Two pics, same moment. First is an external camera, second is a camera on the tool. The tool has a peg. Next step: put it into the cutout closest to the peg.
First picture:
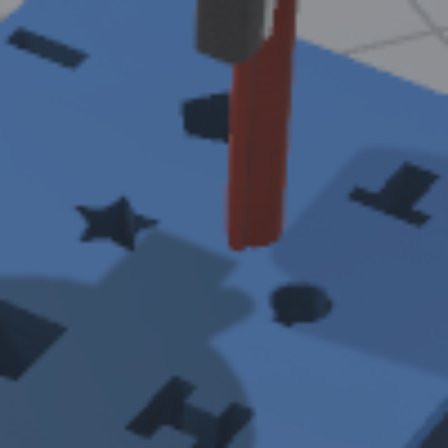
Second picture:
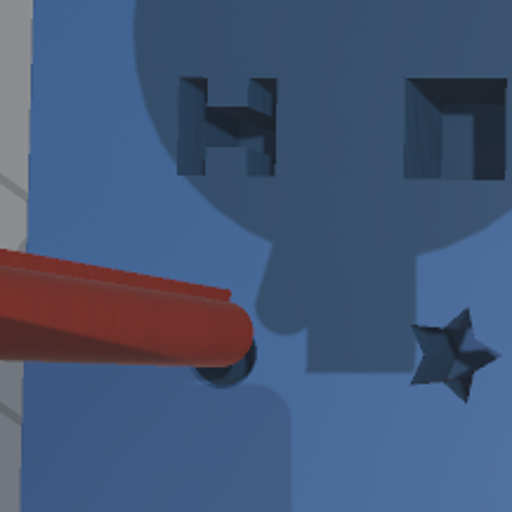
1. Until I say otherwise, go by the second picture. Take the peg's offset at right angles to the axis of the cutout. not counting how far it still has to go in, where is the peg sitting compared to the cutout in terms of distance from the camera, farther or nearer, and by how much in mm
nearer, 9.8 mm
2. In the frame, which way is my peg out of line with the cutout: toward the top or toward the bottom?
top
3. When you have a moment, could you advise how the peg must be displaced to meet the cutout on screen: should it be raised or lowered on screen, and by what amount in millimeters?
Lowered, 3.3 mm
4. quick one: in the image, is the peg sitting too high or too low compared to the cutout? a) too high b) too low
a
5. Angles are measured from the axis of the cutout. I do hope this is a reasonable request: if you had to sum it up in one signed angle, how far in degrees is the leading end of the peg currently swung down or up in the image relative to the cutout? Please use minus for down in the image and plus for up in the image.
-4°
